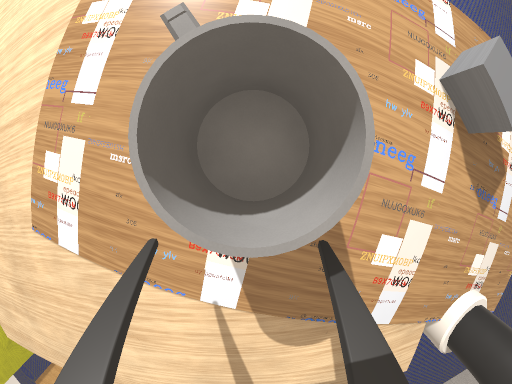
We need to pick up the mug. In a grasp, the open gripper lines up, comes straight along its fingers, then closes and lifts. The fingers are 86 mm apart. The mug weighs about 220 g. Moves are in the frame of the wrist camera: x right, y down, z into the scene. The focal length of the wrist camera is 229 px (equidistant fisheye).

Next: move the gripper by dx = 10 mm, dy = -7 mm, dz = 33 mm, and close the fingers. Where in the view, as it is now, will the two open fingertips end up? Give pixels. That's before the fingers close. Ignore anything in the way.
[190, 221] and [319, 221]

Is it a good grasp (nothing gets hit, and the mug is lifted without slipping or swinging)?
No

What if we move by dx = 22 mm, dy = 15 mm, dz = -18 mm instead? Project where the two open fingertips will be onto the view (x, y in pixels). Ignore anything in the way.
[187, 282] and [368, 278]

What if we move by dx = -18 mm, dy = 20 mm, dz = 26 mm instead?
[151, 260] and [278, 265]

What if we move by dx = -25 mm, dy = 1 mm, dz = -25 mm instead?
[95, 248] and [276, 259]

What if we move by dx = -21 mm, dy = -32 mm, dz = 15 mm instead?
[136, 184] and [276, 183]

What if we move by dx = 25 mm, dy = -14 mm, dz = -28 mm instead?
[184, 224] and [390, 221]
